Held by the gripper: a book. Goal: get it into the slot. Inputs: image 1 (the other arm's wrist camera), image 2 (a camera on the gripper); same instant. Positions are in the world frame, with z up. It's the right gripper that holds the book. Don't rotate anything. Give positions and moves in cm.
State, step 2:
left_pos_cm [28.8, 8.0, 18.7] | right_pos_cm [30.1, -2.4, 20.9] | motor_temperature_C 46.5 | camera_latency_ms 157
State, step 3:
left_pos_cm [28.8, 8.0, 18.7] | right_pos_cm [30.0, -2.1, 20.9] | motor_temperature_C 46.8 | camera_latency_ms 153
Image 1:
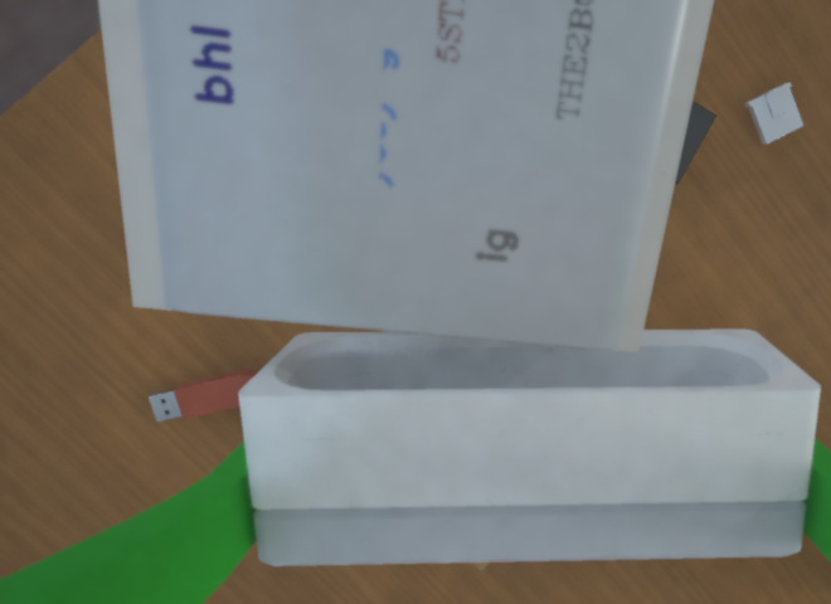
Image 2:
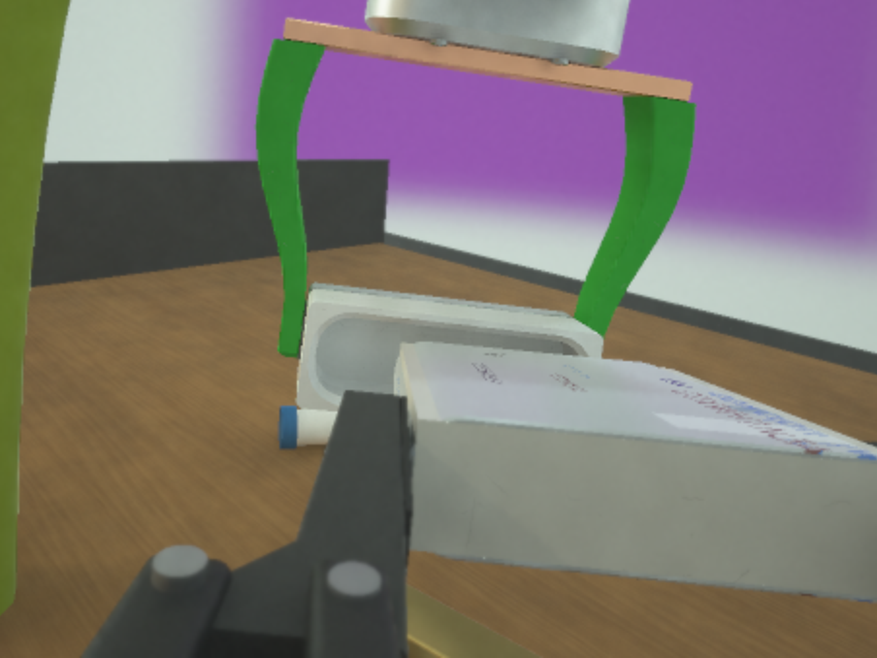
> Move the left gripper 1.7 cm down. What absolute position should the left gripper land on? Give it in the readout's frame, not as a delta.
[28.8, 8.0, 17.0]

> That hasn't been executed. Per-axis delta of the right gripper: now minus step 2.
[-0.1, 0.3, 0.0]
